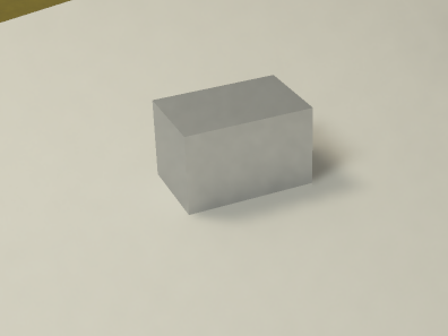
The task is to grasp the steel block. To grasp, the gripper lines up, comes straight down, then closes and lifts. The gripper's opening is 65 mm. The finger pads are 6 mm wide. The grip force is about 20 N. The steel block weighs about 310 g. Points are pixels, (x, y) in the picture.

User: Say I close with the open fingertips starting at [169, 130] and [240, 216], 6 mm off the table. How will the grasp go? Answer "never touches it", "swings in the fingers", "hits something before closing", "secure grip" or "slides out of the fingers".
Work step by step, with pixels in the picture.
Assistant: Way in: clear.
The fingers overlap it by 22 mm from their tips.
Width at the pads: 29 mm
Once gripped, the pads press on it head-on.
Weight: about 310 g
Center of mass: [233, 141], 12 mm horizontally from the middle of where it's gripped
The pads can hold that.
Answer: secure grip
